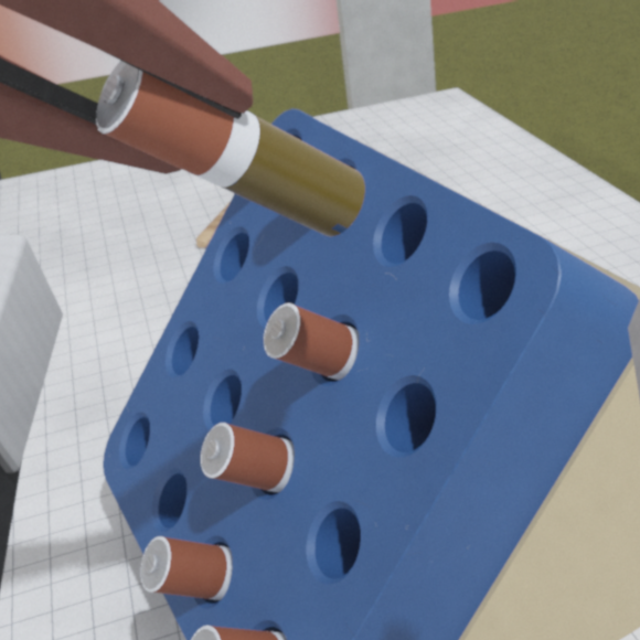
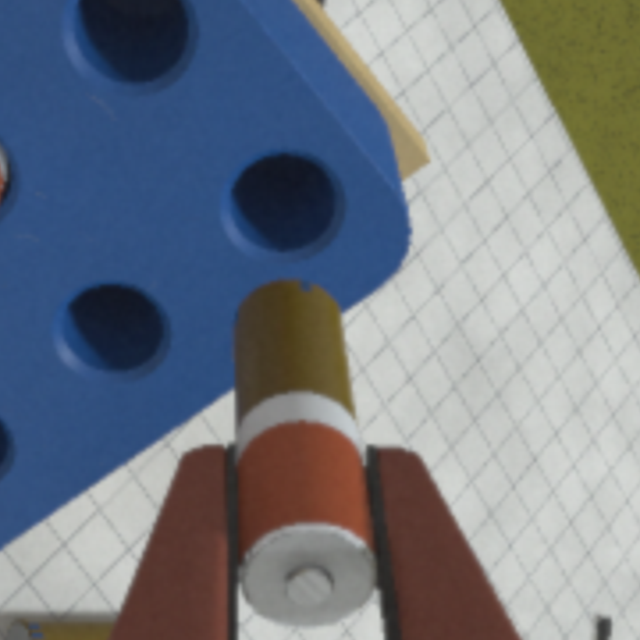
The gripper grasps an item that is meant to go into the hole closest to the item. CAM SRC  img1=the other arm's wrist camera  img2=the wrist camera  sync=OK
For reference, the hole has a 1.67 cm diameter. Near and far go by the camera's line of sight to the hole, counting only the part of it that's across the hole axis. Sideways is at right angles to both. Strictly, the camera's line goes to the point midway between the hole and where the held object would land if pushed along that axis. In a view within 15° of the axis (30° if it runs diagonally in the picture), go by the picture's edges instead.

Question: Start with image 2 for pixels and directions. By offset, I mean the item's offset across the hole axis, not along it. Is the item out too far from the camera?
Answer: No

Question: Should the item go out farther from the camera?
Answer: Yes
